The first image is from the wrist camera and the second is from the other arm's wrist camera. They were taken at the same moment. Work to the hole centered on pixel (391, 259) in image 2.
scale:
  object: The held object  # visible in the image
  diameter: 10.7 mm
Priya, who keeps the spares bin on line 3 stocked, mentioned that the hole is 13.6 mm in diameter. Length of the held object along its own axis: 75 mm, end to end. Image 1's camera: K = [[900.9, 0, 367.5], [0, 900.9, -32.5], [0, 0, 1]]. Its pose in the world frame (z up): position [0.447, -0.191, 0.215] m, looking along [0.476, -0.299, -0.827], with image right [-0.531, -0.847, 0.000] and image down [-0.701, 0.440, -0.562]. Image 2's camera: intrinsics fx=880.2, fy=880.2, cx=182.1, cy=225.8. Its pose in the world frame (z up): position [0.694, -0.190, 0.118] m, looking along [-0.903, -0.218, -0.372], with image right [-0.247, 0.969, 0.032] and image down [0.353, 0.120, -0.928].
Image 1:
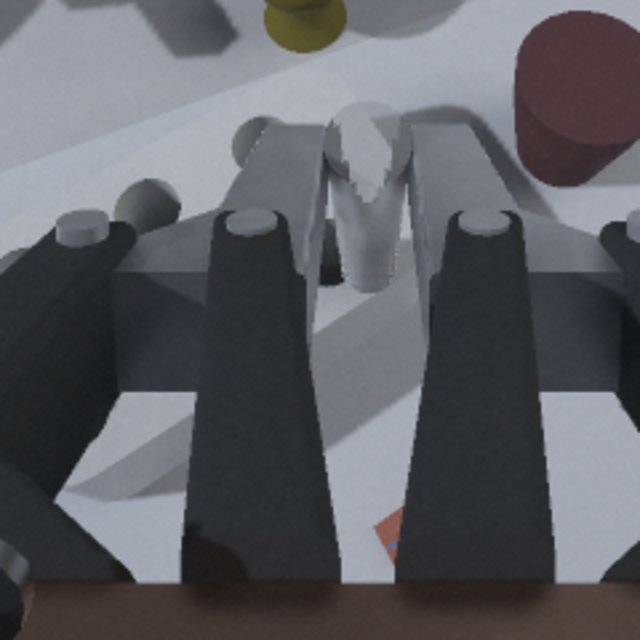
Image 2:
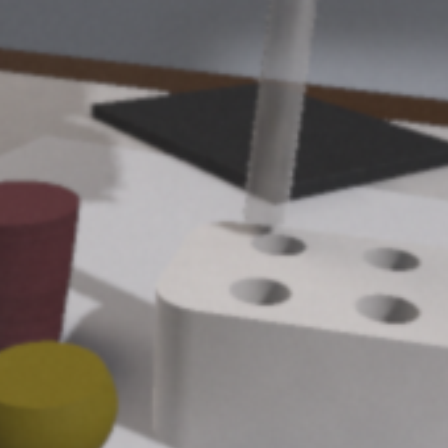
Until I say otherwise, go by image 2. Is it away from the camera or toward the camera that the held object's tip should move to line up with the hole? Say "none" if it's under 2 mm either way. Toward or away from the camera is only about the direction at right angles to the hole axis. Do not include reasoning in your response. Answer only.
Toward

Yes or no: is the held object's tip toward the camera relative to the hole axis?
No

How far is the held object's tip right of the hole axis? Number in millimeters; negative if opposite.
-31.3

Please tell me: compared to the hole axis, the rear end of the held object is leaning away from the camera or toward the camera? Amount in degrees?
Away, 4.0 degrees

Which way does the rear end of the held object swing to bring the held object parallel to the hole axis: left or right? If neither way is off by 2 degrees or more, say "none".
Left

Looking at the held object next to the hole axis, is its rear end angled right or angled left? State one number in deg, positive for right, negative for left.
+3.1

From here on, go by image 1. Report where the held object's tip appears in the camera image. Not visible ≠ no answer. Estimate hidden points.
(368, 265)

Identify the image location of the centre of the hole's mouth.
(205, 327)

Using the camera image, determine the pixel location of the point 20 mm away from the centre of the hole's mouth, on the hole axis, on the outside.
(188, 300)

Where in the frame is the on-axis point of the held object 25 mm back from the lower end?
(368, 236)

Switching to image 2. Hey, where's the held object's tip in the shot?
(264, 220)

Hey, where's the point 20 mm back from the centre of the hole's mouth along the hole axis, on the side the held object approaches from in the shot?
(401, 178)

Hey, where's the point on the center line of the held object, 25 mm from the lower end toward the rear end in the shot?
(277, 122)

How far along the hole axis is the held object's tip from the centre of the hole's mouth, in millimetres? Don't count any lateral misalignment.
3.0 mm

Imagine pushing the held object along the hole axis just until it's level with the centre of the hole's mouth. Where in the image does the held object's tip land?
(263, 231)

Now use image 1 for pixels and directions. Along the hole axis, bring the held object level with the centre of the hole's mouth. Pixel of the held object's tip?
(368, 270)
